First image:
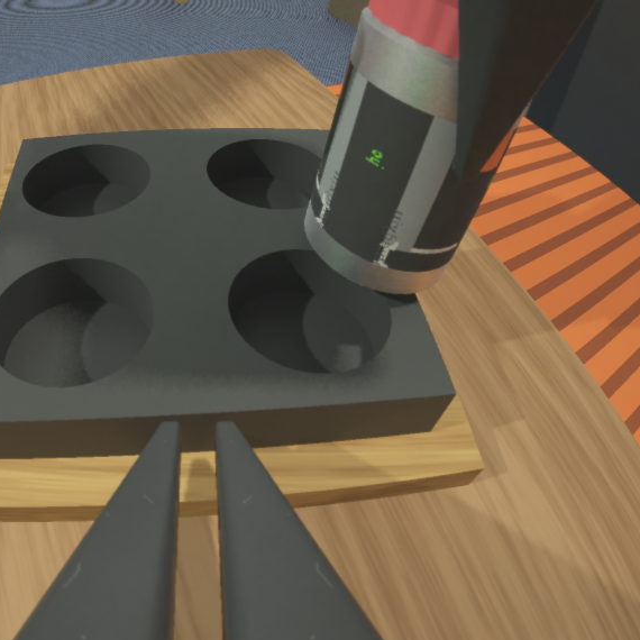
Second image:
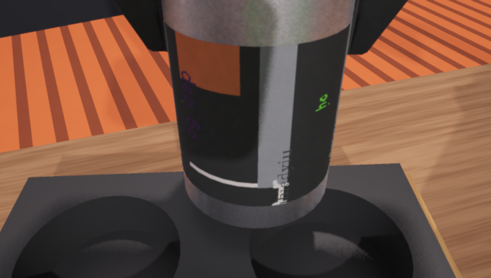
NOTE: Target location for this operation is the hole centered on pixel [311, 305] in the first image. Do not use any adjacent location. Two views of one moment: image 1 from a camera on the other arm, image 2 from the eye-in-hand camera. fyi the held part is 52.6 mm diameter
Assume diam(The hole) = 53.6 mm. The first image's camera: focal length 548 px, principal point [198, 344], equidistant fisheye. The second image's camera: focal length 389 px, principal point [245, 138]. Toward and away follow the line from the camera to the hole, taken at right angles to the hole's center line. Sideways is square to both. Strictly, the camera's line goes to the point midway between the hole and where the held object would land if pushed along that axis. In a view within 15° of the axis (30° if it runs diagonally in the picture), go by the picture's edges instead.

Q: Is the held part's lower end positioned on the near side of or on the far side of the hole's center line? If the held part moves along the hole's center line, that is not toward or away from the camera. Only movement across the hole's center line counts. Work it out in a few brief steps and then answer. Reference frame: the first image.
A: The first image: lower end at [374, 243], hole at [311, 305]
The second image: lower end at [255, 178], hole at [329, 247]
Let g be the gap along the axis, d the offset away from the first image's camera, and s the offset to the right in the first image
s ≈ 14.7 mm
In the first image it looks 26.9 mm out along the axis: 0.7 g + 0.71 d - 0.04 s = 26.9
In the second image it looks -31.9 mm across the axis (right is positive): -1.0 d + 0.07 s = -31.9
Solving: g = 5.9 mm, d = 32.9 mm
Answer: far side
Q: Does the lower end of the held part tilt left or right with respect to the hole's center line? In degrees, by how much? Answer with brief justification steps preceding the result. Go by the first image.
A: Lower end at [374, 243]
50 mm back along its center line: [423, 121]
If it were straight, that would be at [411, 119]
The difference has a component of 12.7 px right
At about 3.33 px/mm, that's 12.7 / 3.33 = 3.8 mm
Its upper end leans asin(3.8 / 50) = 4° that way, so its lower end points left
Answer: left, 4°
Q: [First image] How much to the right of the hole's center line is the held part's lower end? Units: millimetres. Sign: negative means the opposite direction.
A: +14.7
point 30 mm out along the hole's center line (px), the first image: [328, 233]
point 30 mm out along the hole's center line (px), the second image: [342, 186]
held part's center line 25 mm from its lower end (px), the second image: [255, 123]
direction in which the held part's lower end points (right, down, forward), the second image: [0.00, 0.81, 0.59]
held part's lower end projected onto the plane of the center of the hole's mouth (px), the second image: [255, 188]
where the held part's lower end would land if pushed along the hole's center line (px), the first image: [371, 255]
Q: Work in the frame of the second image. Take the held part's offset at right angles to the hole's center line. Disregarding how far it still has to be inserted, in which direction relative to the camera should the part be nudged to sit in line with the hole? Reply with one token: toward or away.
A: toward
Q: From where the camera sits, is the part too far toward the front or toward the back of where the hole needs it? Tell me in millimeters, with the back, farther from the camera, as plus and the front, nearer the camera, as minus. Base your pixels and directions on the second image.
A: +22.3 mm
